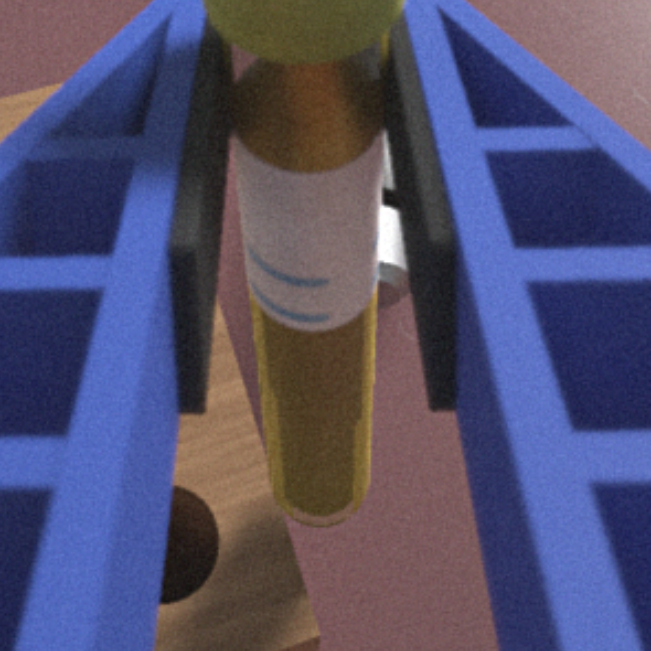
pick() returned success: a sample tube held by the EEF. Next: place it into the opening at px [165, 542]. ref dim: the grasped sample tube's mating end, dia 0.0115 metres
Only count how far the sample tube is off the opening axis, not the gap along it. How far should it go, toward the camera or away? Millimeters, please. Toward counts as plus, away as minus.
+4.2 mm
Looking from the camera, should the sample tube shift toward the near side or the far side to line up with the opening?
Near side
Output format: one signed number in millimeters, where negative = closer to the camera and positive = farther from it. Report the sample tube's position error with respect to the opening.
4.2
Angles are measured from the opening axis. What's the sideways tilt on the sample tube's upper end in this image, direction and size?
Left, 2°
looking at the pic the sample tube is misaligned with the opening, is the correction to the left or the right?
to the left
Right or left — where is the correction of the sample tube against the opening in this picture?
Left
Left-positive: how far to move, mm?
17.8 mm
